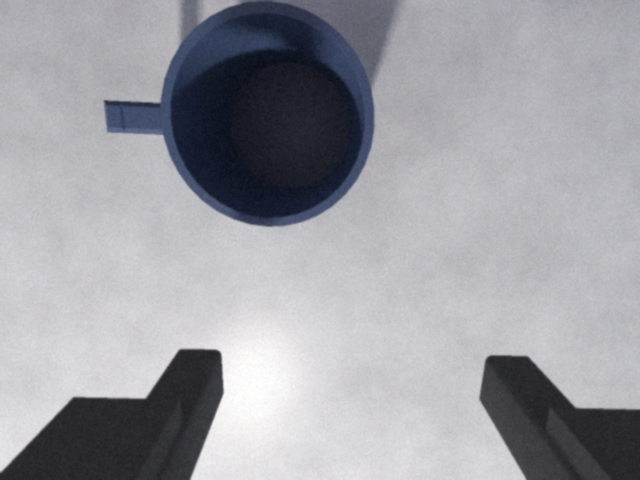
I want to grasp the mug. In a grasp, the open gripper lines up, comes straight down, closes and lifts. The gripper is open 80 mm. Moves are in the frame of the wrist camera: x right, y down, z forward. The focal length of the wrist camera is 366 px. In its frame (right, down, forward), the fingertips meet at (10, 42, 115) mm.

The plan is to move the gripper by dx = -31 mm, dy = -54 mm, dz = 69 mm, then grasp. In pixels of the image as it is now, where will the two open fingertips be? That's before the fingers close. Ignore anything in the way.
(199, 214) and (358, 217)

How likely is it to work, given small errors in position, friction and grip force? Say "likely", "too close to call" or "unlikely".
unlikely

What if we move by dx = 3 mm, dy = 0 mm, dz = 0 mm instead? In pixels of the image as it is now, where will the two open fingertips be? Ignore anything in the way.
(234, 370) and (490, 376)
